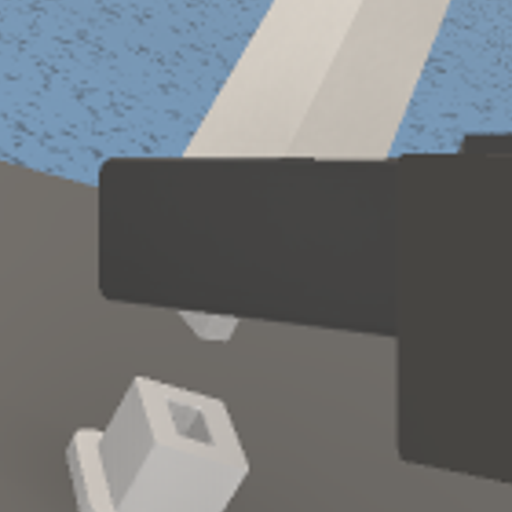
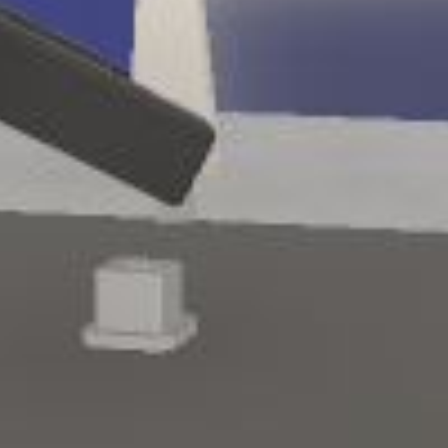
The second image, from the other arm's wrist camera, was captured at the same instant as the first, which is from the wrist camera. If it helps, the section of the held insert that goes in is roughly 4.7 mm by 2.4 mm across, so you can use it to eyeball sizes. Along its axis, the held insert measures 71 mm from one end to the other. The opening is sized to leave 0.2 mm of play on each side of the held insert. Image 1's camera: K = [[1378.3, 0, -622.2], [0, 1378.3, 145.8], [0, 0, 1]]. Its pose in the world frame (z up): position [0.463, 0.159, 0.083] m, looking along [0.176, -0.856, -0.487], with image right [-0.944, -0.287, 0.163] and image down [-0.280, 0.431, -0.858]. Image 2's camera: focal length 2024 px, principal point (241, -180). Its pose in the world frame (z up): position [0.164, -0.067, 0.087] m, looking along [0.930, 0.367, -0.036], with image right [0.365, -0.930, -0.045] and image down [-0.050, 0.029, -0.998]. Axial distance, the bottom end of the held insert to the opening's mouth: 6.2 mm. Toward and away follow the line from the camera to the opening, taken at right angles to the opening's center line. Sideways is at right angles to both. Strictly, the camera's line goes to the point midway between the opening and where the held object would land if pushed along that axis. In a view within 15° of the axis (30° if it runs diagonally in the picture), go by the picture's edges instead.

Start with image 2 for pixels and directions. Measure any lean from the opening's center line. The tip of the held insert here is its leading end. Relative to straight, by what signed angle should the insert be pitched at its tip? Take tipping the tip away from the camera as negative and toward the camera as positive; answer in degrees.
-2°

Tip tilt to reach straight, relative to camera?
2° away from the camera.

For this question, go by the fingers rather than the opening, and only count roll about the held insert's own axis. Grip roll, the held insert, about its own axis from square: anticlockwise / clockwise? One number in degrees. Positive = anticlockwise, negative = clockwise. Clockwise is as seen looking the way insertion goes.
-17

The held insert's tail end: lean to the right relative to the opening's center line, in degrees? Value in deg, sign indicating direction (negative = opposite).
1

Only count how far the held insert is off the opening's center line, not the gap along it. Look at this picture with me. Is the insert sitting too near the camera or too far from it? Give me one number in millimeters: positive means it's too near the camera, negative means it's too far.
+1.7 mm

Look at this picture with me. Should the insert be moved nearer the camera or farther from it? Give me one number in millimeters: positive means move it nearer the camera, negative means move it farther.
-1.7 mm

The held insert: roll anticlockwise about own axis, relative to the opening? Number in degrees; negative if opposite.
16
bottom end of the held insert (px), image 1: (199, 324)
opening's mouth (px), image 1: (190, 421)
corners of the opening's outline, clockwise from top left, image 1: (166, 398), (200, 408), (214, 445), (179, 434)
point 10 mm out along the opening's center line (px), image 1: (245, 327)
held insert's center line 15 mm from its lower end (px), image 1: (274, 174)
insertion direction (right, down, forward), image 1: [-0.16, 0.86, 0.49]
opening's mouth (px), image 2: (137, 265)
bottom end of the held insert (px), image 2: (176, 221)
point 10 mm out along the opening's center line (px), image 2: (134, 193)
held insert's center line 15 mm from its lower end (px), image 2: (173, 110)
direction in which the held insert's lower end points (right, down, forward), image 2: [0.03, 1.00, -0.01]
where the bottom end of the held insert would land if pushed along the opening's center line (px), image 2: (178, 266)
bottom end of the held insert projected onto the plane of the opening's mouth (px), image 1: (167, 380)
